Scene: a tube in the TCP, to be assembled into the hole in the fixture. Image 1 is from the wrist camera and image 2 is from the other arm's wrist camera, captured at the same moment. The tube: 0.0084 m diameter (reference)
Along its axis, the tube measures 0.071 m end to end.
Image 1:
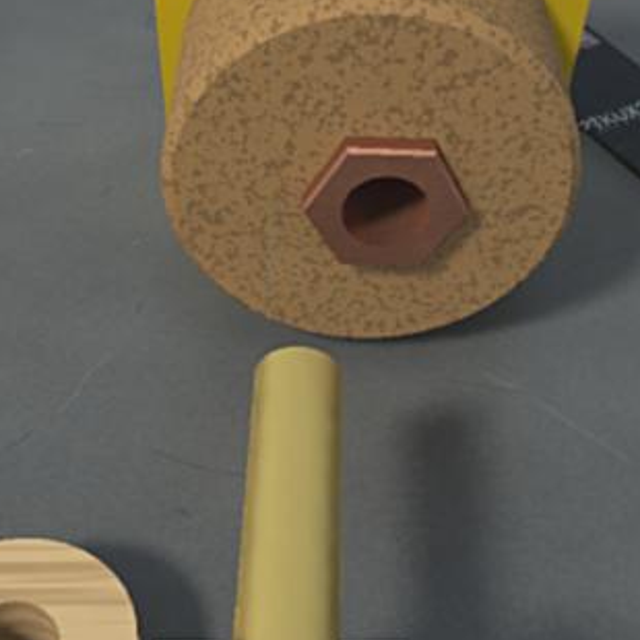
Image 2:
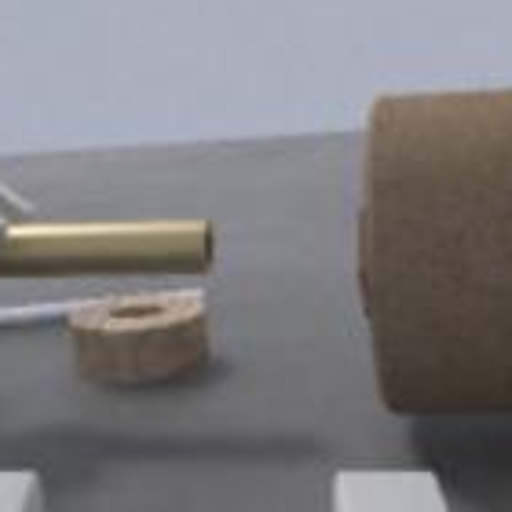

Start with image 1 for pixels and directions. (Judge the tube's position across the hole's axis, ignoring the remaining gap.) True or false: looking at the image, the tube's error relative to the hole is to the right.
False
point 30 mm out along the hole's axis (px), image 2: (166, 264)
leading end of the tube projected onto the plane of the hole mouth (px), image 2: (369, 241)
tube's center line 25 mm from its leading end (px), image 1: (288, 609)
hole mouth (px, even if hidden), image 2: (364, 257)
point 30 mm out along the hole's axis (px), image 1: (395, 421)
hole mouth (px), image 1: (385, 212)
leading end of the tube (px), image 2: (209, 247)
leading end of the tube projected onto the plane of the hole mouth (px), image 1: (304, 207)
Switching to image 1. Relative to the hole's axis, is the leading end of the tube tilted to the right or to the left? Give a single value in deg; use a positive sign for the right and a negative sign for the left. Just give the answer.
+0.5
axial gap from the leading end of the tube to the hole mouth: 25.3 mm
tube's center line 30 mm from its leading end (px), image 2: (26, 251)
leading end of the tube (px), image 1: (298, 377)
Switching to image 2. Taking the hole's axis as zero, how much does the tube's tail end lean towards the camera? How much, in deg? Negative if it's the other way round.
-0.4
